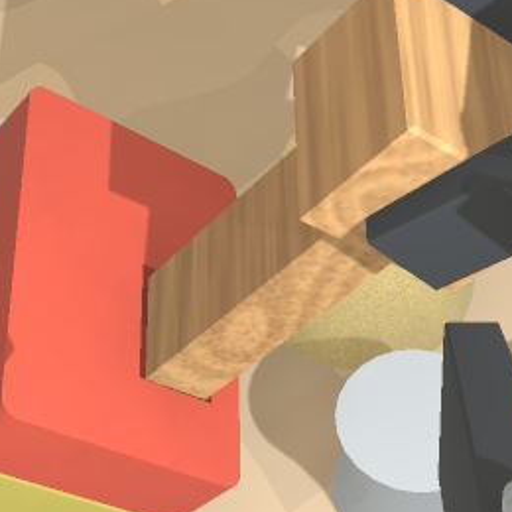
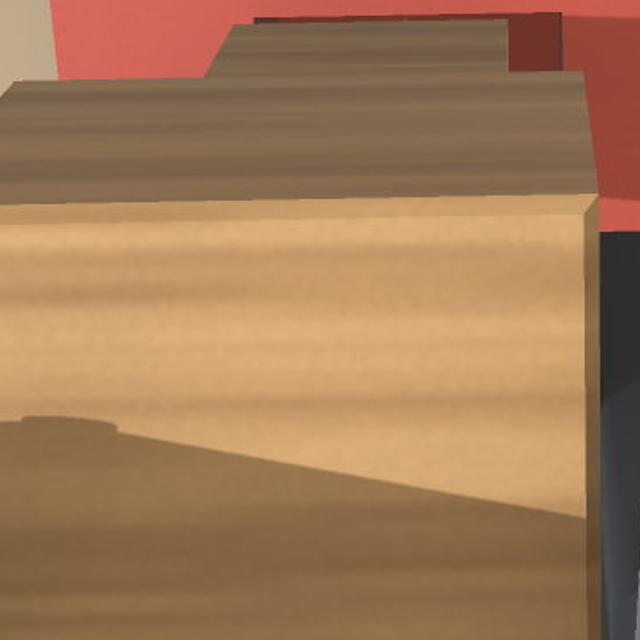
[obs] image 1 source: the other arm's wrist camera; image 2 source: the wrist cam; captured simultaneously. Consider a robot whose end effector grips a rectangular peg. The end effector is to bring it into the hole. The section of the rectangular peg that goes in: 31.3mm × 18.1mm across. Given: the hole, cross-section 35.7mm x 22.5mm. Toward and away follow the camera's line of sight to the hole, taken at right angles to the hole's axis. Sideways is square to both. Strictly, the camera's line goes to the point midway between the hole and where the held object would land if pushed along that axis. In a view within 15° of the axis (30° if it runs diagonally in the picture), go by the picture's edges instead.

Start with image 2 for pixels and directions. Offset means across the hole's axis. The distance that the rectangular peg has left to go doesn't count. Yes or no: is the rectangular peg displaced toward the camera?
Yes
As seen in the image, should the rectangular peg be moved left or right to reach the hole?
Right
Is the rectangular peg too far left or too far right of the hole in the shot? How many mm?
Left, 4 mm
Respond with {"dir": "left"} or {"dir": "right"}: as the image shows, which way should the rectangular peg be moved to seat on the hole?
{"dir": "right"}
